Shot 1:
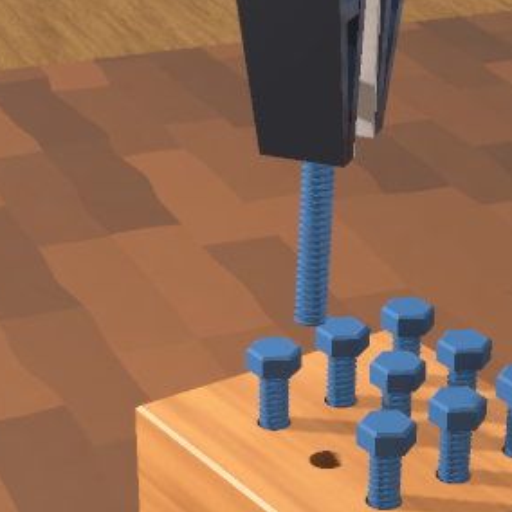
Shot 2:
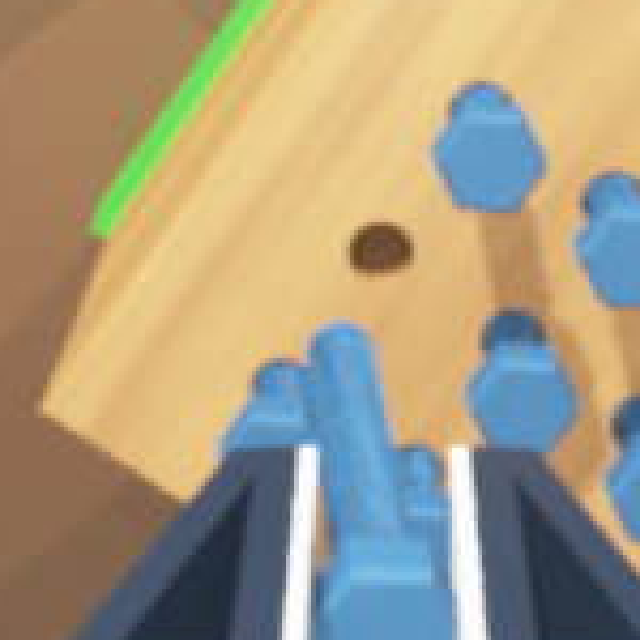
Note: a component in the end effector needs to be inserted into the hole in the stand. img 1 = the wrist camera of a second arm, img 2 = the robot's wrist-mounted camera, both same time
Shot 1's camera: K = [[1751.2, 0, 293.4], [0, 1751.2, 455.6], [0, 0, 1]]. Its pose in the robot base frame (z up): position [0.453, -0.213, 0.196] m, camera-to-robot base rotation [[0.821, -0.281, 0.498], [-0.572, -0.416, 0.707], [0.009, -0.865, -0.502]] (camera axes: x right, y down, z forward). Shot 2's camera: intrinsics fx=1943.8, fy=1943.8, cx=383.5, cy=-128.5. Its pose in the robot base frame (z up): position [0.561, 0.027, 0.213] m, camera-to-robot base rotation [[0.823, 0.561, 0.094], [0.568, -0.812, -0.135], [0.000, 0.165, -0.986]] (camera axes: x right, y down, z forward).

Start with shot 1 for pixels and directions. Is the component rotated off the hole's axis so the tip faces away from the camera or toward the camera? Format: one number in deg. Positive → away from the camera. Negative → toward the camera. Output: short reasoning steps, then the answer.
If it were straight, the component would be seen about 64° from end-on
It's seen about 69° from end-on
Its tail end leans 69 - 64 = 5° away from the camera, so its tip points toward the camera
Answer: -5
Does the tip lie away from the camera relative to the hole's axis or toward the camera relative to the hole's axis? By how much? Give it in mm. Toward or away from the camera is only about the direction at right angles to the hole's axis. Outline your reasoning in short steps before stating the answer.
Shot 1: tip at x=310, y=320, hole at x=326, y=459
Shot 2: tip at x=340, y=351, hole at x=380, y=253
Let g be the gap along the axis, d the offset away from shot 1's camera, and s the offset to the right in shot 1
s ≈ -2.9 mm
In shot 1 it looks 20.7 mm out along the axis: 0.86 g + 0.5 d = 20.7
In shot 2 it looks -2.8 mm across the axis (right is positive): 0.94 d + 0.34 s = -2.8
Solving: g = 25.2 mm, d = -1.9 mm
Answer: 1.9 mm toward
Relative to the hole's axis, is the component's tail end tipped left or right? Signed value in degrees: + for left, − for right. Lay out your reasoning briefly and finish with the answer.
Tip at x=310, y=320
20 mm back along its center line: x=317, y=191
If it were straight, that would be at x=312, y=194
The difference has a component of 5.1 px right
At about 6.96 px/mm, that's 5.1 / 6.96 = 0.7 mm
Its tail end leans asin(0.7 / 20) = 2° that way, so its tip points left
Answer: -2
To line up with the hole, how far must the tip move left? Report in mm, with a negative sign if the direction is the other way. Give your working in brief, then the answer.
Tip at x=310, y=320, hole at x=326, y=459
Gap along the axis ≈ 25.1 mm
Pushed straight in, it lands at x=308, y=465
Its miss has a component of 18.6 px left
Scale that way ≈ 6.38 px/mm
Offset = 18.6 / 6.38 = 2.9 mm
Answer: -2.9
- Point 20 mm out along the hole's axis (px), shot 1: x=329, y=345
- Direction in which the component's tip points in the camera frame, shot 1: [-0.05, 0.90, 0.43]
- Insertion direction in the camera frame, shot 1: [-0.01, 0.86, 0.50]
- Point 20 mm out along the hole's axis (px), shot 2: x=380, y=350
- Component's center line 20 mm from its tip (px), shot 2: x=361, y=487
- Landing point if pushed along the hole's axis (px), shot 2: x=347, y=229
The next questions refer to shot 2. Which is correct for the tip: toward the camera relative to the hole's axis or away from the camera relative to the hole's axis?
Toward
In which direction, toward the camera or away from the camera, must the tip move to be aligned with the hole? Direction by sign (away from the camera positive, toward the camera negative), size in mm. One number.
+2.0
